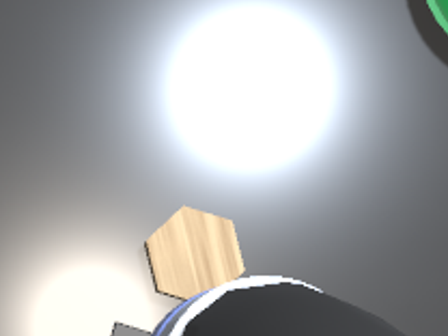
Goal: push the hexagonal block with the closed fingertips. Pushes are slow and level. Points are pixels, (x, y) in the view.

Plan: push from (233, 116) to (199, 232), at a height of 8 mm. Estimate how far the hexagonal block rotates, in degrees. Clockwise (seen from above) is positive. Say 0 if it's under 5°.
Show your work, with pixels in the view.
In the view, it goes mostly down.
The center of mass is at (193, 256).
The push's line passes through the center of mass.
Pushing down, through the center of mass, slides it with almost no turn.
Answer: 0
